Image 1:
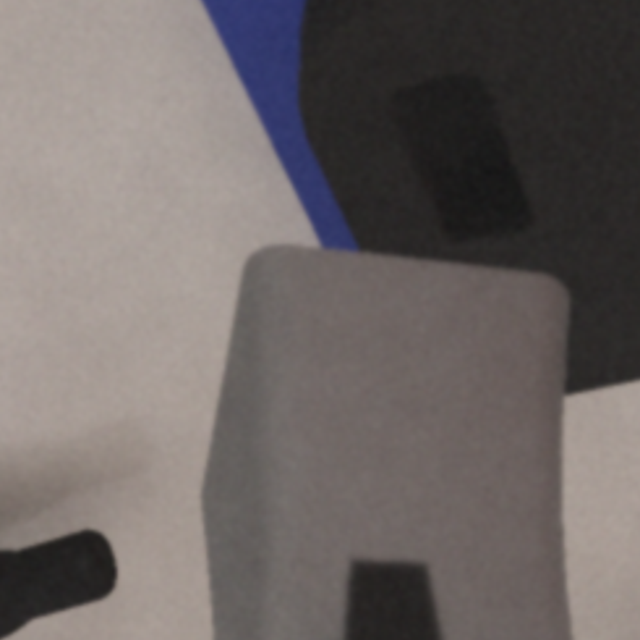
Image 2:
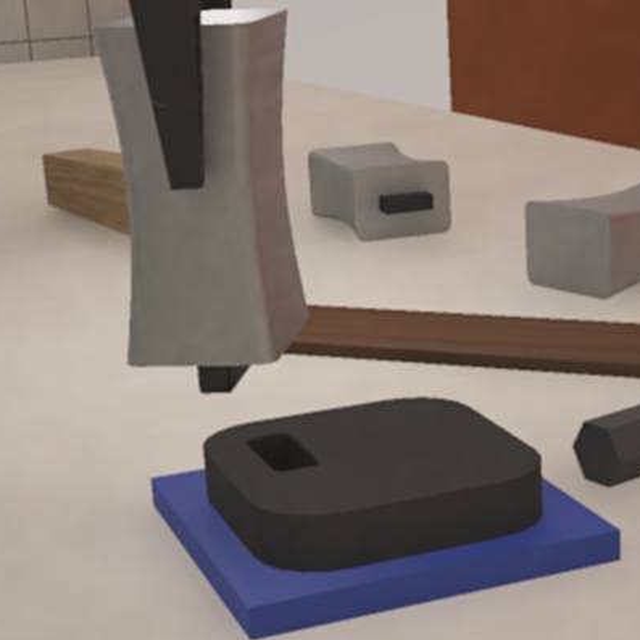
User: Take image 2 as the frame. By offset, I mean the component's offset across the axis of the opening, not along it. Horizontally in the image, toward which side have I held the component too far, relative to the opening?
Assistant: The left.

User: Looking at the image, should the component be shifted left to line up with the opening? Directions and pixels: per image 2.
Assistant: No

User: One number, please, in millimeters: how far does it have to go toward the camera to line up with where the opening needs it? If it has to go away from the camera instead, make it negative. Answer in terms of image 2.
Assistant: -4 mm

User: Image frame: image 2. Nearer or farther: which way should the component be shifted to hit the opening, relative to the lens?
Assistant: Farther
